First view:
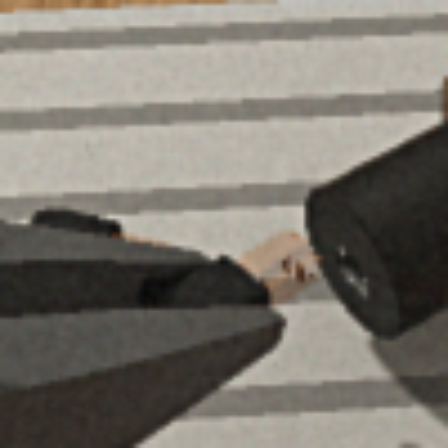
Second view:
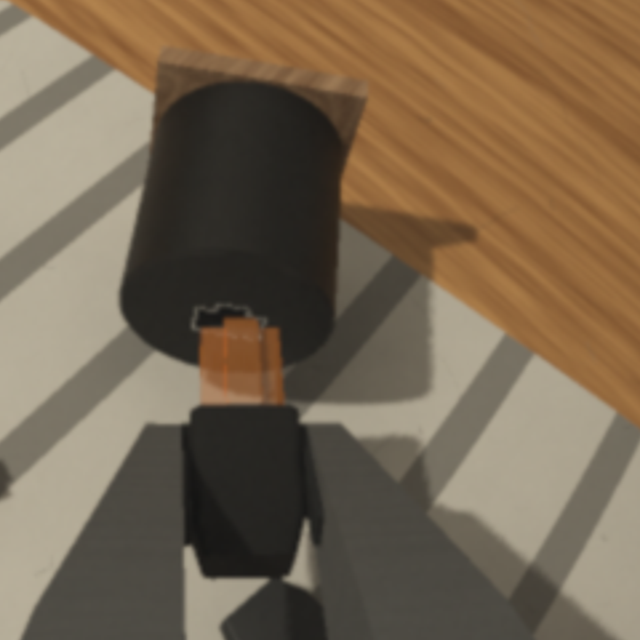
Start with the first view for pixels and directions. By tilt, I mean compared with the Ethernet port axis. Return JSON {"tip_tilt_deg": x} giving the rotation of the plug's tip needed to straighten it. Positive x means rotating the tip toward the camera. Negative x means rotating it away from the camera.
{"tip_tilt_deg": 8}
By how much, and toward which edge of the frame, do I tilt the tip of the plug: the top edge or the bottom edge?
4° toward the bottom edge
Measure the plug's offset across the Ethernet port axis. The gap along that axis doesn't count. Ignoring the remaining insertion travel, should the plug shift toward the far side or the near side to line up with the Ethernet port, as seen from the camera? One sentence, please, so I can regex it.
It should shift toward the far side.
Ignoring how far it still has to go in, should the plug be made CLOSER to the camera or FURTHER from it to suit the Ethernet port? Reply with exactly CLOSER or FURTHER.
FURTHER
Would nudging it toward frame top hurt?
Yes
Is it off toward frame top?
Yes
